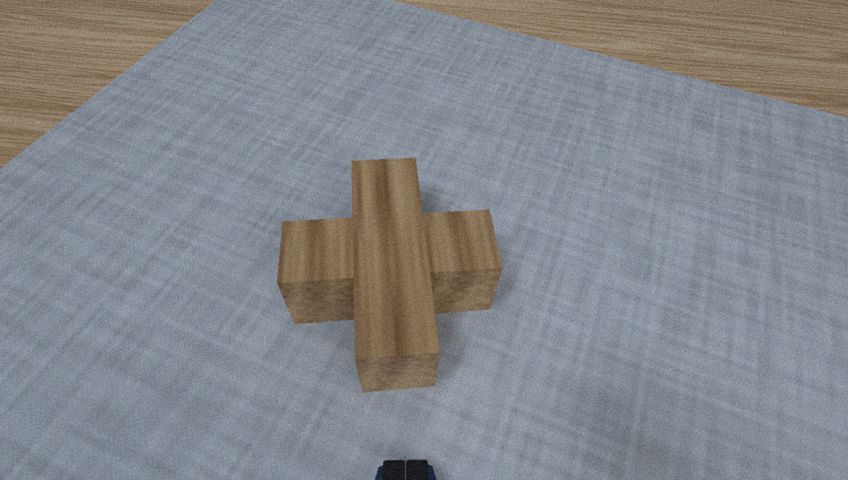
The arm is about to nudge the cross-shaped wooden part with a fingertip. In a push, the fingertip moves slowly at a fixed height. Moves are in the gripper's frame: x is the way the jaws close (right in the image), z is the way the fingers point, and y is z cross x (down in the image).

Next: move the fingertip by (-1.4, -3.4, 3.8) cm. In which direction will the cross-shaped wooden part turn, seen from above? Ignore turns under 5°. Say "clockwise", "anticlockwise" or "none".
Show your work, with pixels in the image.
The push goes from (405, 469) to (364, 311).
In the image, it goes mostly up.
The center of mass is at (390, 267). Projected to the push's height, it's at (391, 281).
The push's line passes left of the center of mass.
Pushing up, left of the center of mass, turns it clockwise.
Answer: clockwise

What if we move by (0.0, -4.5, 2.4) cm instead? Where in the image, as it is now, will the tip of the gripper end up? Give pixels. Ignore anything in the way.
(405, 294)

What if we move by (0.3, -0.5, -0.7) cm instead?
(415, 470)

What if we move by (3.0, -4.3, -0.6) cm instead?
(520, 337)
